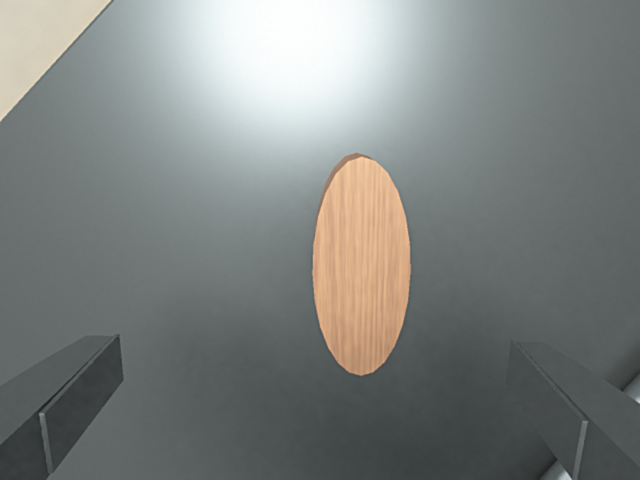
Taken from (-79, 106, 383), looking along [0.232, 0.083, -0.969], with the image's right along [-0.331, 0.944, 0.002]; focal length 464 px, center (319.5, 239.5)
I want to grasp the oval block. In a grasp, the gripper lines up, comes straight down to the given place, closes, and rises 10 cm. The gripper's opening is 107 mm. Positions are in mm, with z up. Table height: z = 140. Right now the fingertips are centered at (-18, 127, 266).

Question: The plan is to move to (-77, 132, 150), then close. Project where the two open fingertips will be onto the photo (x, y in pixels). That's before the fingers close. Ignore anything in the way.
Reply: (258, 141) and (476, 145)

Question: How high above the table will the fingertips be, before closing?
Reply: 10 mm

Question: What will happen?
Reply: A finger catches its edge, and pushes it aside.

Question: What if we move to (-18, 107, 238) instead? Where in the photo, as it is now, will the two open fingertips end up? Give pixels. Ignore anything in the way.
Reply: (99, 297) and (420, 302)

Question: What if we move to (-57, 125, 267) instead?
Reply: (150, 227) and (566, 233)

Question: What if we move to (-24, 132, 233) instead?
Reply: (180, 299) and (491, 304)
